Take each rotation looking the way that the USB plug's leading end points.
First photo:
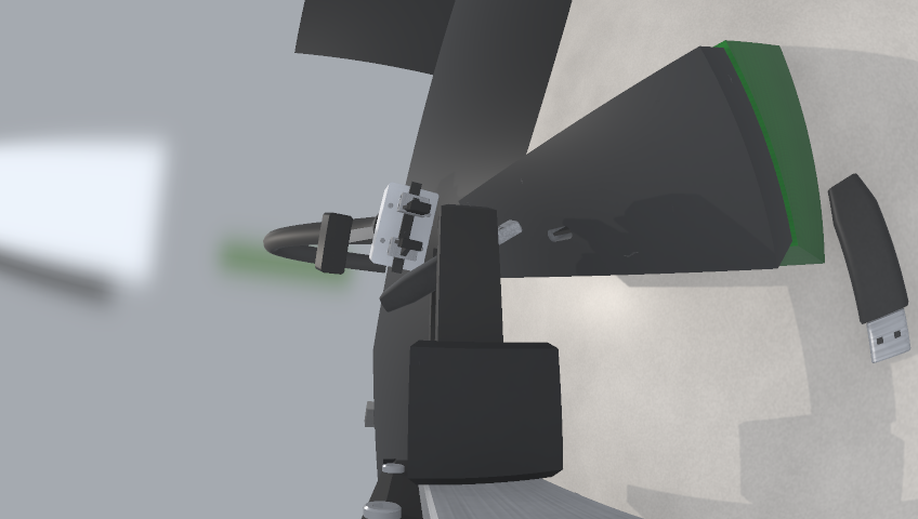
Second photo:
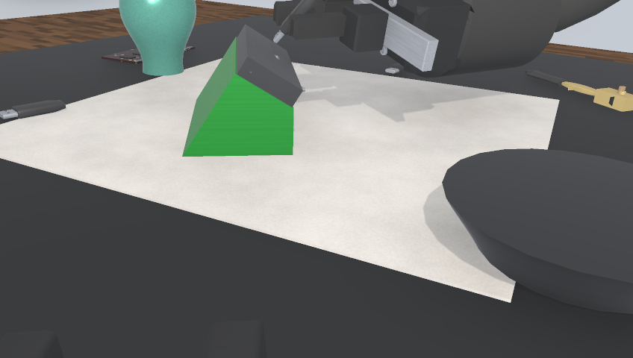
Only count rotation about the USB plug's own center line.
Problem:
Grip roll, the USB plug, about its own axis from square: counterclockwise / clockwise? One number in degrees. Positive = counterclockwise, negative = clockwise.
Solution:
-27.0

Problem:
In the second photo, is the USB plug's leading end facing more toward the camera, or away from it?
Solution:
away
